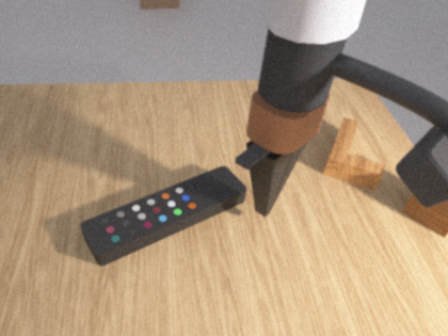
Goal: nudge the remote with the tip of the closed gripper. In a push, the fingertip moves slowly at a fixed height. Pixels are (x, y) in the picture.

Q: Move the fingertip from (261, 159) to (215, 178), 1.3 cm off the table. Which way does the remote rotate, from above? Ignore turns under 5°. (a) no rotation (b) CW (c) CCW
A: a
